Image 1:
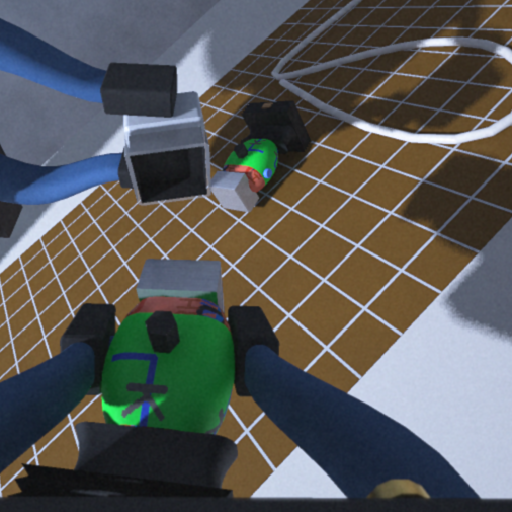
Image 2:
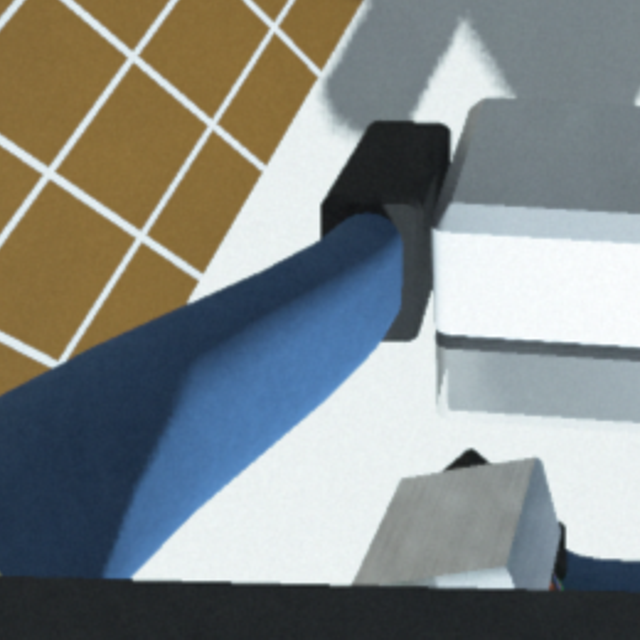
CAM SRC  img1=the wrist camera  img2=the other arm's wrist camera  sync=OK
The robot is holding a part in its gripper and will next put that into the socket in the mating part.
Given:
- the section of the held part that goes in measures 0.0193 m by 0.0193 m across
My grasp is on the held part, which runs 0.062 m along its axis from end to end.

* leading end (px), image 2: [448, 518]
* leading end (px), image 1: [186, 284]
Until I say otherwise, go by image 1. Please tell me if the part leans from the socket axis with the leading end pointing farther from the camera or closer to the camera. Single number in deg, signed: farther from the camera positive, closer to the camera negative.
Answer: +17
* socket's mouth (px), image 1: [171, 176]
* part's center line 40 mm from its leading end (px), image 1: [155, 438]
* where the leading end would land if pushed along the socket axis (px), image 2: [444, 330]
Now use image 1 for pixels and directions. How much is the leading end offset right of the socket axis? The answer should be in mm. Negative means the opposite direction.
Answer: +1
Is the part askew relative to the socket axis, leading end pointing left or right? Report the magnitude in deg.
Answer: right, 14 degrees
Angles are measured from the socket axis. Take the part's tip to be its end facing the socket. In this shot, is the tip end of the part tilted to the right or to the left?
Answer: It's tilted to the right.
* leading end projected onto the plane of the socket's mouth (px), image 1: [176, 203]
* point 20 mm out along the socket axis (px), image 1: [178, 233]
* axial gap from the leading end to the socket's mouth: 28 mm
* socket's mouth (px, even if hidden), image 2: [558, 340]
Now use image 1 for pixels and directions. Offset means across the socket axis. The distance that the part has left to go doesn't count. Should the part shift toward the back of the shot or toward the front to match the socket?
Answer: Toward the front
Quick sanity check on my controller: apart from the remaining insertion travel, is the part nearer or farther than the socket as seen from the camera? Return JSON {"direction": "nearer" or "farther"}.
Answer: {"direction": "farther"}
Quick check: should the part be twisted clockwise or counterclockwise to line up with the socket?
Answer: clockwise
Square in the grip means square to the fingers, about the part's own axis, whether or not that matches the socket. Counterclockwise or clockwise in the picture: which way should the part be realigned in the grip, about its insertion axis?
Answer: clockwise
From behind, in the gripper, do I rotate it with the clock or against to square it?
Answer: with
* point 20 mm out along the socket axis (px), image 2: [555, 477]
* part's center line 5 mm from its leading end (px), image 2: [459, 556]
